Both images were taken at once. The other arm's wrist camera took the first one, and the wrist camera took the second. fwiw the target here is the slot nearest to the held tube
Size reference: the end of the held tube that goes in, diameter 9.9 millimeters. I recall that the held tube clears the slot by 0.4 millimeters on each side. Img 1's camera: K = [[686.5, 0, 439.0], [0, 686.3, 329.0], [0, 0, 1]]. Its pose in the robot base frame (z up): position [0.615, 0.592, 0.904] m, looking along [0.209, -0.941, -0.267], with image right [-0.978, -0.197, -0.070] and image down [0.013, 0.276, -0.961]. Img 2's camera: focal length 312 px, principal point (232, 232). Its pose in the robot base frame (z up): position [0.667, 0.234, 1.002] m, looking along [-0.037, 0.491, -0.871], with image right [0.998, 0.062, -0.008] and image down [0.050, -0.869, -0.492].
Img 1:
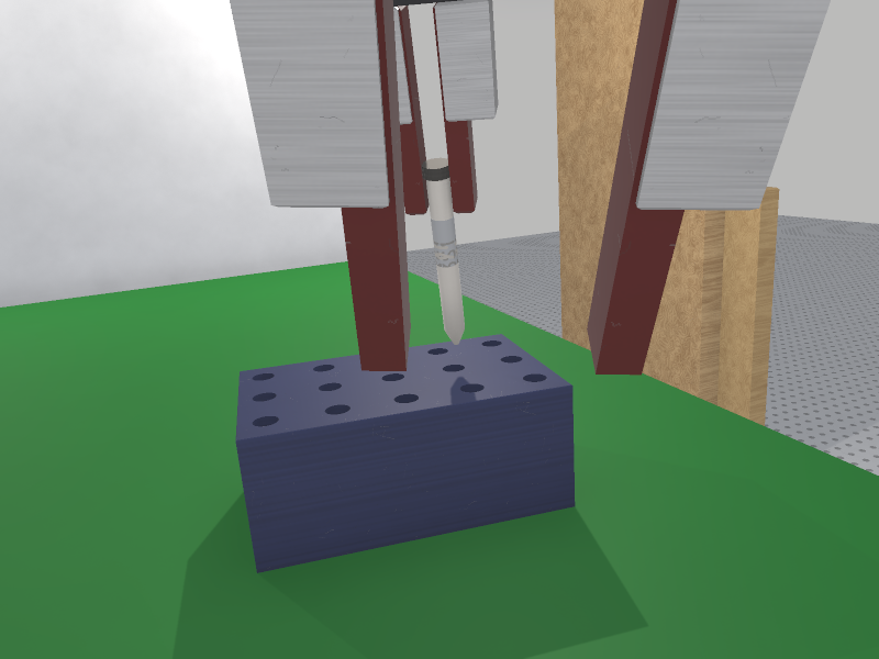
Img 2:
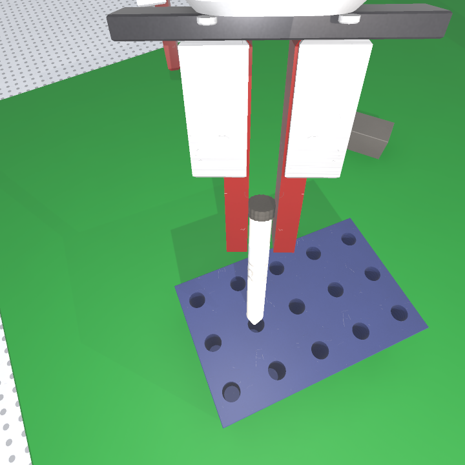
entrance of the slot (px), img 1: (453, 368)
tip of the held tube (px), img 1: (456, 343)
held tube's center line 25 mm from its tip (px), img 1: (451, 299)
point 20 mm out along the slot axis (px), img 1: (450, 328)
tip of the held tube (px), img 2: (254, 323)
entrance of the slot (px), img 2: (256, 324)
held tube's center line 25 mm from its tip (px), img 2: (255, 298)
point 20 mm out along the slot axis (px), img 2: (258, 316)
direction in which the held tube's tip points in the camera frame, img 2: [0.01, 0.75, 0.67]
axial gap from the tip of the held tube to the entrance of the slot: 11.8 mm
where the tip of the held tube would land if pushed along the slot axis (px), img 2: (253, 327)
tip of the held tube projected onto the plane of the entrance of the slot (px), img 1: (457, 366)
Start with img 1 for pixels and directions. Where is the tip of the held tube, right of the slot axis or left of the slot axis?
right
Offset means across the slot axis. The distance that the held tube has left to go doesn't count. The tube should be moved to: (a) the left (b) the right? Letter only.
a
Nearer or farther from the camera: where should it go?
nearer
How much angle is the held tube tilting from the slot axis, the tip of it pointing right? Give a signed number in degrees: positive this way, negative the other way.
2
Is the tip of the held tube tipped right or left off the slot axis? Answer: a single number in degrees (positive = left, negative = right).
-2
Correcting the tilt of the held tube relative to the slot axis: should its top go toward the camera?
no
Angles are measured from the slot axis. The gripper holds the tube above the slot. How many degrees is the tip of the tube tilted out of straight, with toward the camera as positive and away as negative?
-19°
